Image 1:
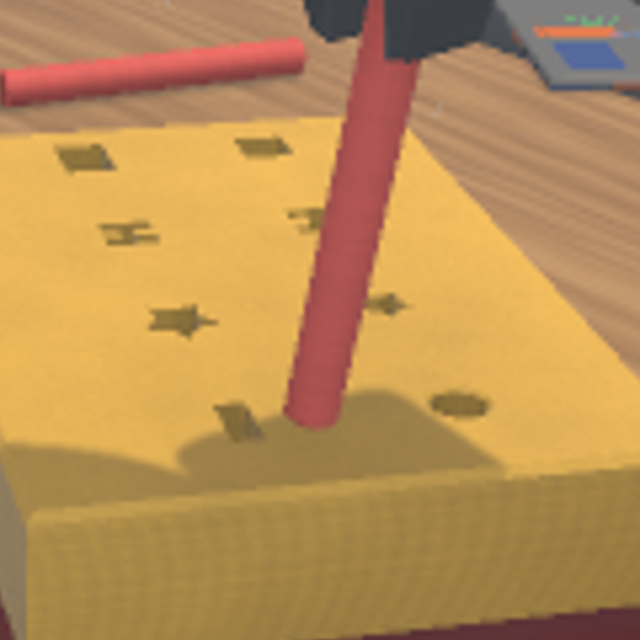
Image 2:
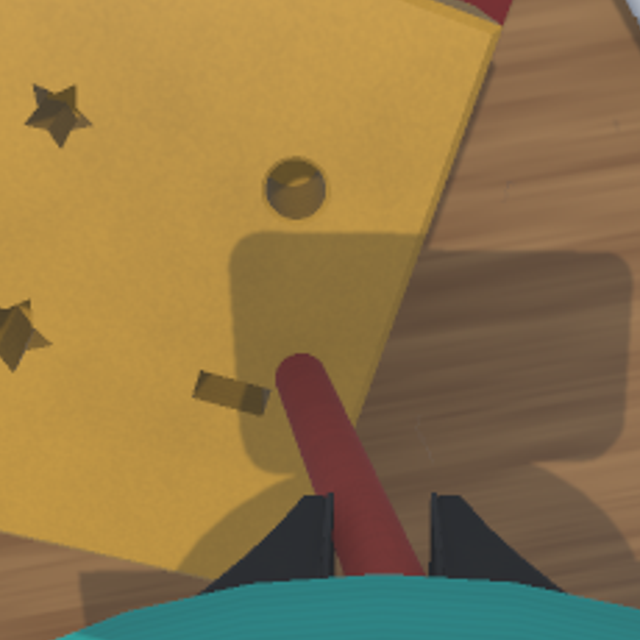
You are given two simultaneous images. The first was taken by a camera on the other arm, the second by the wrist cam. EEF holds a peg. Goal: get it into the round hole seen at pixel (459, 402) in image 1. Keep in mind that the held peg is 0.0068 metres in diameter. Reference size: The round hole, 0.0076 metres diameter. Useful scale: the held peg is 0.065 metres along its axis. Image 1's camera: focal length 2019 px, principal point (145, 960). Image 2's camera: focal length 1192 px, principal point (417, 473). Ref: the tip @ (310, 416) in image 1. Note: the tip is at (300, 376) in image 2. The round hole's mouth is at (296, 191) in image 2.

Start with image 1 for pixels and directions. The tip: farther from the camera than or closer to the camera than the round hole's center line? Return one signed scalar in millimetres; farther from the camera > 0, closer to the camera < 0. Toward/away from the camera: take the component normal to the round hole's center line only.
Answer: -15.3
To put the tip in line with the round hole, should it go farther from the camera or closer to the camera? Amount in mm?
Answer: Farther, 15.3 mm
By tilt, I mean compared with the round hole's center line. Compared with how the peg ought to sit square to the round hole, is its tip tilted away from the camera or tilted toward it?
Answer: Away from the camera
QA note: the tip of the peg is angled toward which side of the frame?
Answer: Left
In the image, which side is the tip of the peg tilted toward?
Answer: Left
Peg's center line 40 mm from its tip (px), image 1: (383, 83)
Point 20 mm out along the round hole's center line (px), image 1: (481, 248)
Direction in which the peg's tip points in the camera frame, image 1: [-0.14, 0.70, 0.70]
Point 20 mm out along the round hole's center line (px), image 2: (302, 238)
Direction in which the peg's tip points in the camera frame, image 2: [-0.23, -0.40, 0.89]
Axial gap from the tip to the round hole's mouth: 3.9 mm
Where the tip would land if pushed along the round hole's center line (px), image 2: (299, 365)
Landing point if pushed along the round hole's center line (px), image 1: (307, 445)
